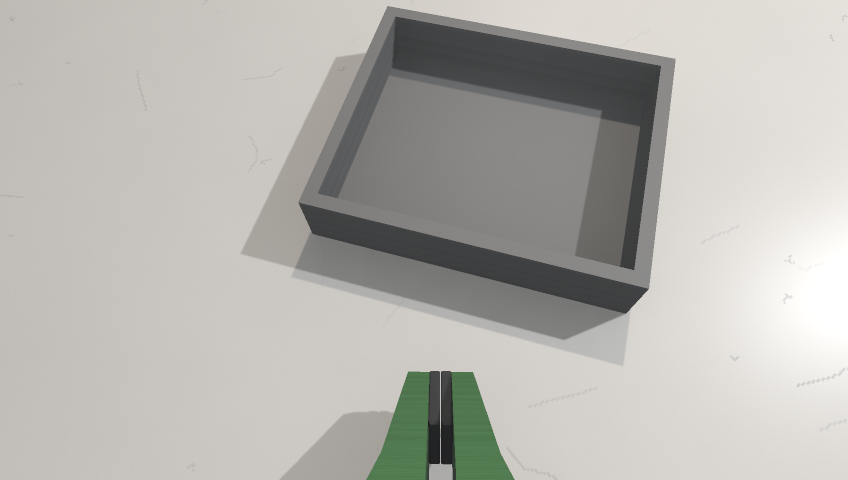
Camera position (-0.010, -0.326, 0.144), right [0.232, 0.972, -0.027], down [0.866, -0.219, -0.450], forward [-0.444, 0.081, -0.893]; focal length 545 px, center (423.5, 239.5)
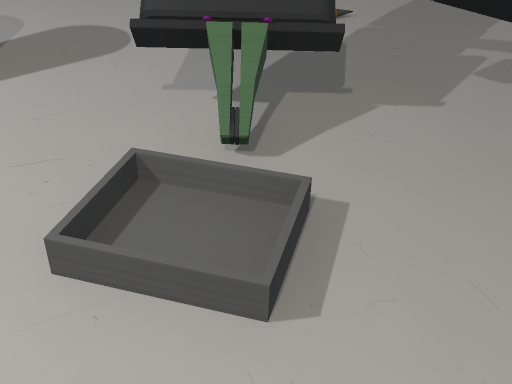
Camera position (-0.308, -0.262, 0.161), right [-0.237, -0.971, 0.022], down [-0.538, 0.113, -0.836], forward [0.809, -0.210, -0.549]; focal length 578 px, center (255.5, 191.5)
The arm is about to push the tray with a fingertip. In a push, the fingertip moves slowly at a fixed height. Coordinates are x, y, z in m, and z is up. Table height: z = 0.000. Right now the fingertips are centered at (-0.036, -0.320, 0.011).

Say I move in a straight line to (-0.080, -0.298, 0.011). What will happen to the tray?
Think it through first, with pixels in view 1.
The push goes from (440, 390) to (476, 215).
In view 1, it goes mostly up.
The center of mass is at (494, 152). Projected to the push's height, it's at (496, 142).
The push's line passes through the center of mass.
Pushing up, through the center of mass, slides it with almost no turn.
Answer: It slides along with almost no turn.
